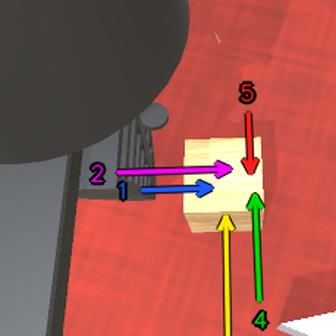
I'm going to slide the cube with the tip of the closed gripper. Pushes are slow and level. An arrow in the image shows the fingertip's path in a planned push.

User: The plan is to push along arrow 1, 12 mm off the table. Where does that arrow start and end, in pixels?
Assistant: From [142, 190] to [210, 188]

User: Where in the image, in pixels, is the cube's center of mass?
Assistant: [224, 186]

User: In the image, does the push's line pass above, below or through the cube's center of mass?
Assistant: Through it

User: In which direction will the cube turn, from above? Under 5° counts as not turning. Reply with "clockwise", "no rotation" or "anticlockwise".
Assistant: no rotation
